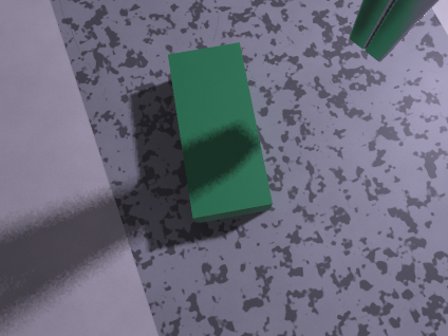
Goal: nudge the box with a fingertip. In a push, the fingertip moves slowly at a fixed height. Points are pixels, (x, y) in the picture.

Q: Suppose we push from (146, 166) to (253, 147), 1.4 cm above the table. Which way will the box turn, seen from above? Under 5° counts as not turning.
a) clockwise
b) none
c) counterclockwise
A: c
